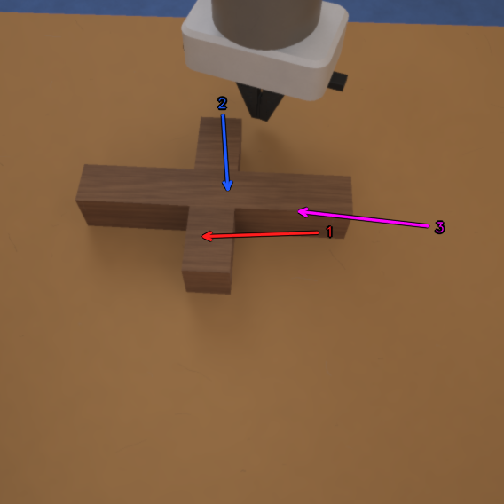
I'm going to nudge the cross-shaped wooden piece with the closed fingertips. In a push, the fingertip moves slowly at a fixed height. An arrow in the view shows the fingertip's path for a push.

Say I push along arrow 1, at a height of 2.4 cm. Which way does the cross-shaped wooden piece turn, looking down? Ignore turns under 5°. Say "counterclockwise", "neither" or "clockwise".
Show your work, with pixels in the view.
The push goes from (317, 232) to (203, 236).
In the view, it goes mostly left.
The center of mass is at (215, 201). Projected to the push's height, it's at (214, 193).
The push's line passes below the center of mass.
Pushing left, below the center of mass, turns it clockwise.
Answer: clockwise
